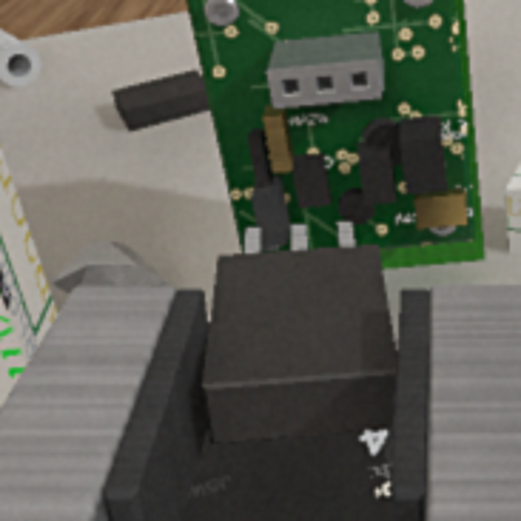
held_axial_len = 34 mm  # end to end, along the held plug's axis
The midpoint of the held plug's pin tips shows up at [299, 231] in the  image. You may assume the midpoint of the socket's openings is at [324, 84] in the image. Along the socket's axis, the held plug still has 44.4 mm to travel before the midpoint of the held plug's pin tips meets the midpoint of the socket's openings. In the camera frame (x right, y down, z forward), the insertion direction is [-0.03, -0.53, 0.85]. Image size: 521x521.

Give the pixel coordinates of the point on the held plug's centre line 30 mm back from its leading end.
[303, 381]

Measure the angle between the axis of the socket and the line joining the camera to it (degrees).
24°

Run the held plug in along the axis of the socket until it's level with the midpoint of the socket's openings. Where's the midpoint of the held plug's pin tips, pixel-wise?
[324, 75]

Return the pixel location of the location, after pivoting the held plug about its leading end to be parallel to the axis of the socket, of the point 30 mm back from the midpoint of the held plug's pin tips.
[271, 406]

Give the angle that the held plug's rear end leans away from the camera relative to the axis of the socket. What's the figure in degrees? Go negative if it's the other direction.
-6

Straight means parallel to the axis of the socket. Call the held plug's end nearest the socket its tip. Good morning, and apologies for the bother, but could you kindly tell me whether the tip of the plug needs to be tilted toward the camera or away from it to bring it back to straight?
Toward

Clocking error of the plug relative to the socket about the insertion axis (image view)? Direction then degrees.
CW 5 deg

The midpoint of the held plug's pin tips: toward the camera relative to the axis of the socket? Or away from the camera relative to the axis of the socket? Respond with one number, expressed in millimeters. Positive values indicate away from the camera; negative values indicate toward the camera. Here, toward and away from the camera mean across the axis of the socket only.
-1.3

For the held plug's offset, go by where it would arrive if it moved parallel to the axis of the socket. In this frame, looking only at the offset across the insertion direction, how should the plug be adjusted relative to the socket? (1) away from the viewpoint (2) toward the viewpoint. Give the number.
1

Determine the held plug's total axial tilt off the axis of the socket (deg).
7°
